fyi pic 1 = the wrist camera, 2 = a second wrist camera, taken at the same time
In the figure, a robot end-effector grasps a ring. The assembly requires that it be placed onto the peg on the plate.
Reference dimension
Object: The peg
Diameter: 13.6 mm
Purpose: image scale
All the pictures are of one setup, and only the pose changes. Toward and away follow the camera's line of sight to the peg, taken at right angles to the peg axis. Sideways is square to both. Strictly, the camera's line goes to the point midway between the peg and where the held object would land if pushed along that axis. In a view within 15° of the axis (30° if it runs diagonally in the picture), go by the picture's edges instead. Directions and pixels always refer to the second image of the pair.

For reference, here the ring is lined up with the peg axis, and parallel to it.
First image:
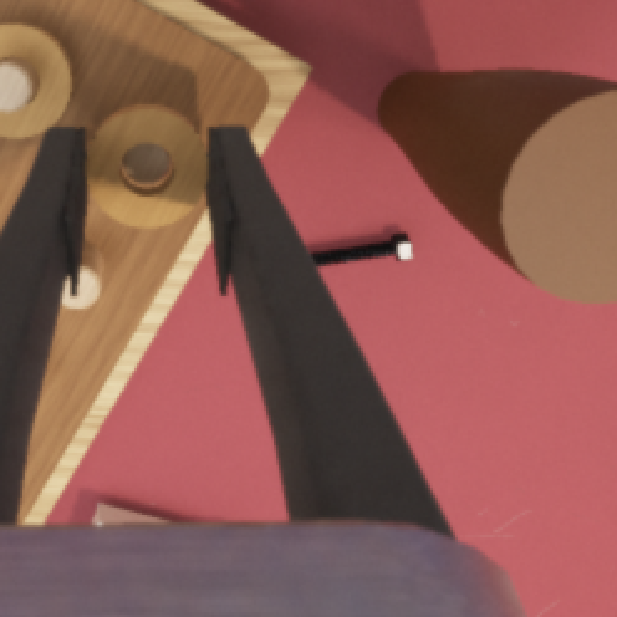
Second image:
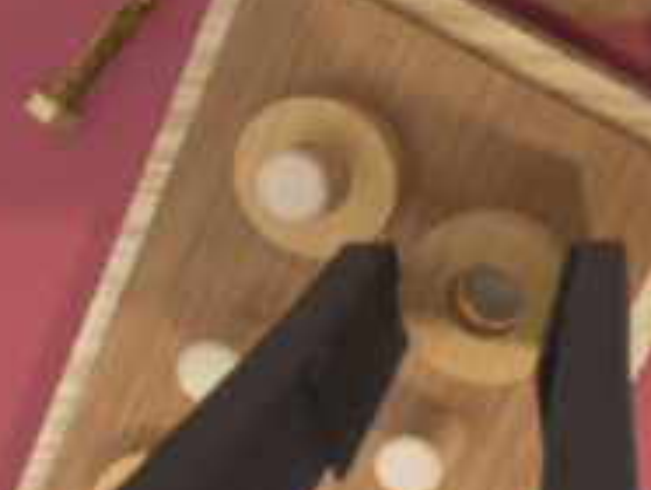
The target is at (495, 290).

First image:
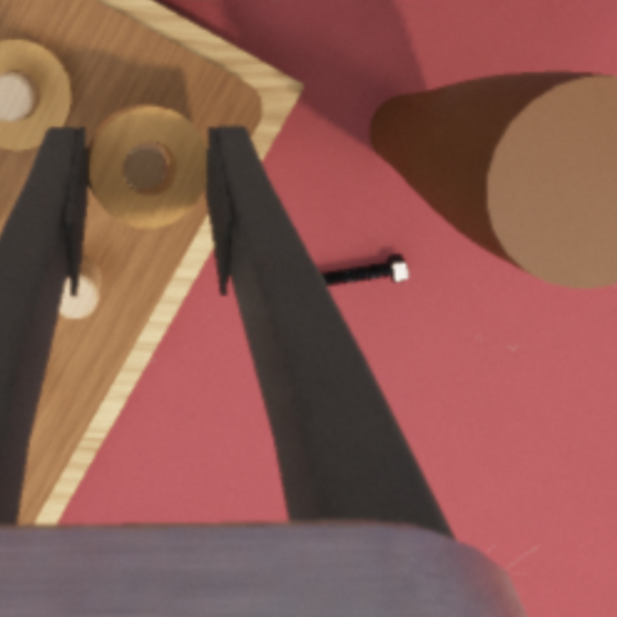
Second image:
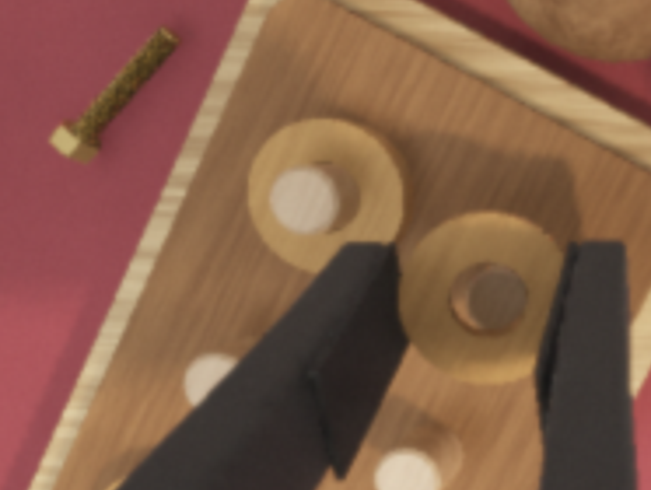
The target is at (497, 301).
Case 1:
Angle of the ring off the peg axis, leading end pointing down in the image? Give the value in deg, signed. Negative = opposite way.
-0.5
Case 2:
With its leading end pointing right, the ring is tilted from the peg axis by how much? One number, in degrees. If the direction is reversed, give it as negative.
-12.0

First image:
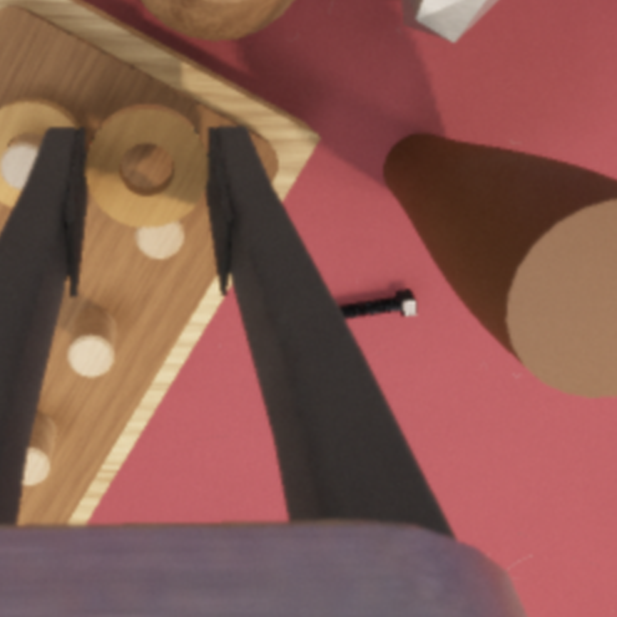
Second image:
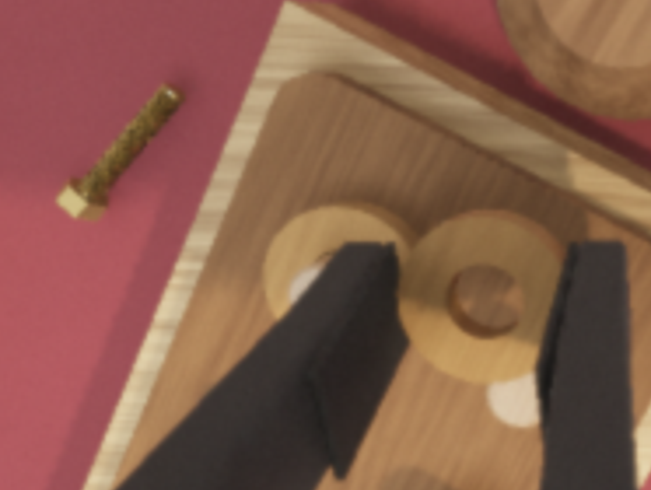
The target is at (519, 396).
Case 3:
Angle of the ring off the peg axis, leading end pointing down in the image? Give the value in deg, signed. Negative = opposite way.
0.0
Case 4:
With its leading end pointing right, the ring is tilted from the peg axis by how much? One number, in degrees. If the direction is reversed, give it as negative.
0.0

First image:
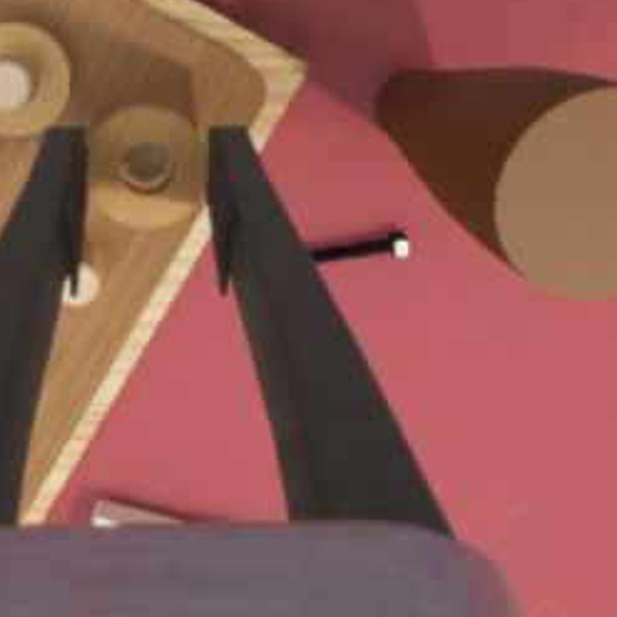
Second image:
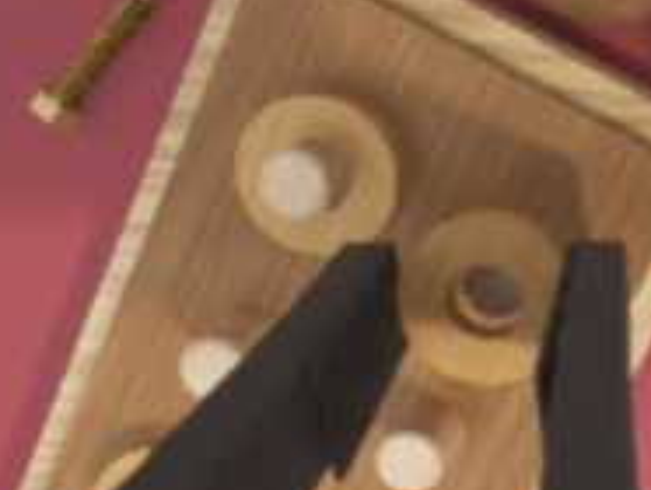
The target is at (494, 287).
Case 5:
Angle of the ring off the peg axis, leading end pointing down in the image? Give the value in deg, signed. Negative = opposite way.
0.2
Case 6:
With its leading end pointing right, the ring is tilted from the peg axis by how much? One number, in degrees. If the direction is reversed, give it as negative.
-3.5

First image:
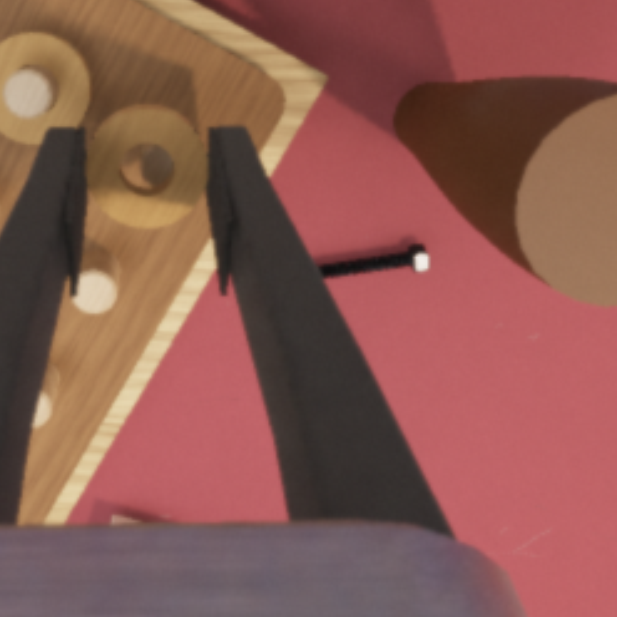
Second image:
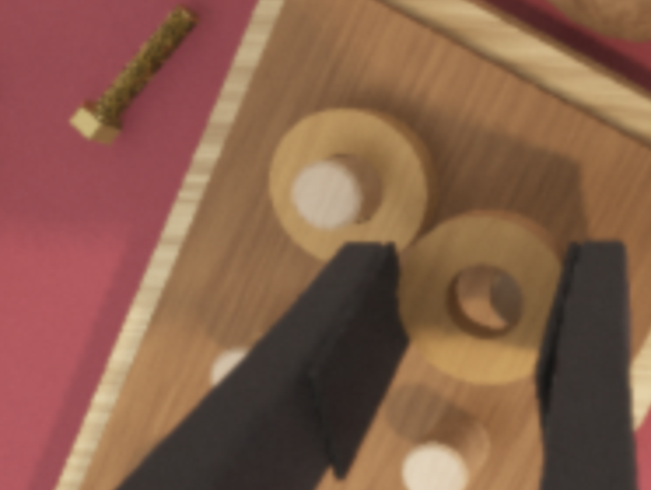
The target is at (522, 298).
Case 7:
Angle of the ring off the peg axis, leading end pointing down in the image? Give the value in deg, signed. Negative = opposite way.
-1.7
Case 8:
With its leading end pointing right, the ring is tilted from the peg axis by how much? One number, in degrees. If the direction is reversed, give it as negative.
-1.4

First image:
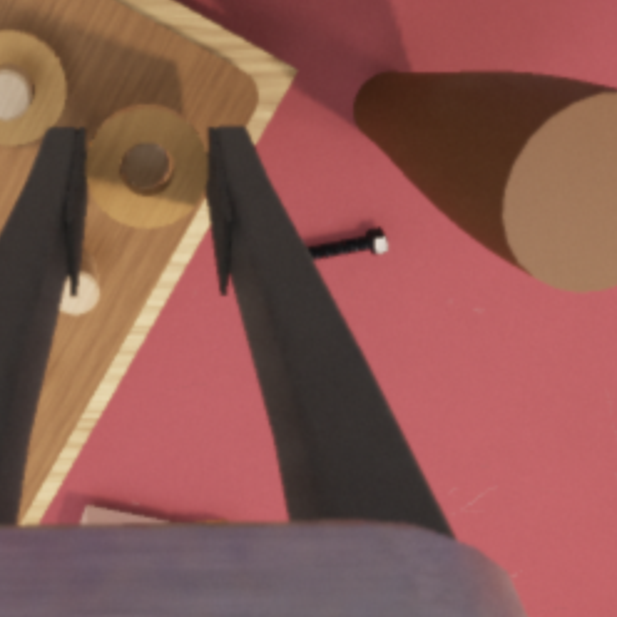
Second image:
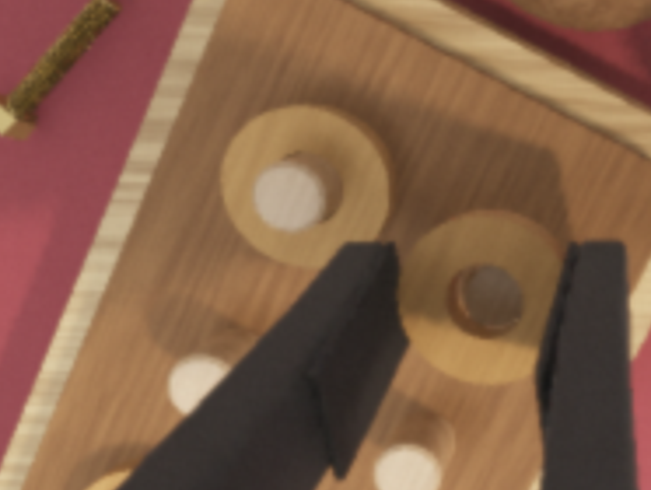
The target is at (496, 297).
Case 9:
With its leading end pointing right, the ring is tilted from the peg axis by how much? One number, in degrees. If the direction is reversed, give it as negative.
5.0
